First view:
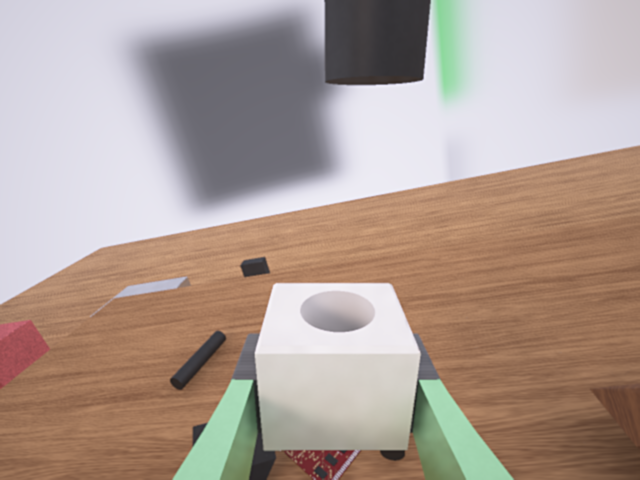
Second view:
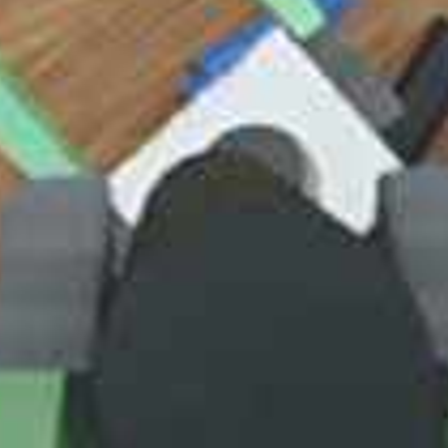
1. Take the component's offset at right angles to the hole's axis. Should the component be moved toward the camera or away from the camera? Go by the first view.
away from the camera

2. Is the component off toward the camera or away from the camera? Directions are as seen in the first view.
toward the camera

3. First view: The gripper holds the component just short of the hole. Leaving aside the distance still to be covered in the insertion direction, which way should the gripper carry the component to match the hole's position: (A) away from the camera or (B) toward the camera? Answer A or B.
A

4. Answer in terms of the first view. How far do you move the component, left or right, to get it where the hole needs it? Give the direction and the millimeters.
7.0 mm left
